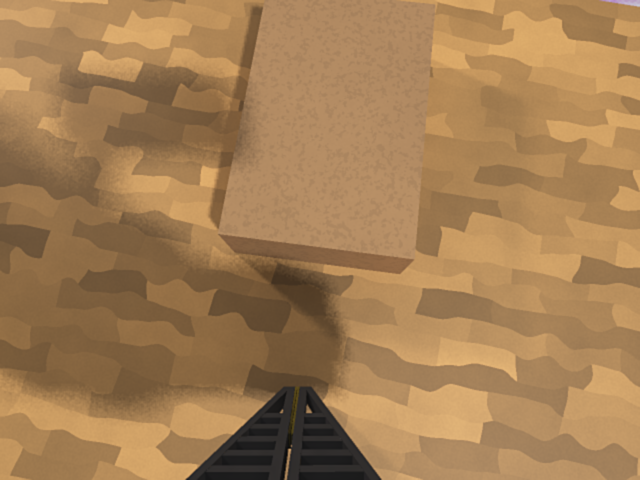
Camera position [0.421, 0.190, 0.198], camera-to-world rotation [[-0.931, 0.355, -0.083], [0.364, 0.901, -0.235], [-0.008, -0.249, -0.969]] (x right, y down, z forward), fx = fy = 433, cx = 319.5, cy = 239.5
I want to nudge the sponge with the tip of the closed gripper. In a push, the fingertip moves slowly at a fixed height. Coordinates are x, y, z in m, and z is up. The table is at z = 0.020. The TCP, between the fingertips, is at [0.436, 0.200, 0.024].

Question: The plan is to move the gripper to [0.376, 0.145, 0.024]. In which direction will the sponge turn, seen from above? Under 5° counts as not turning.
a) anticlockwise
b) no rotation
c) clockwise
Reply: a

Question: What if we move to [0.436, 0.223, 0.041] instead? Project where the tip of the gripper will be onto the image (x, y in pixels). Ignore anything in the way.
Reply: [319, 465]
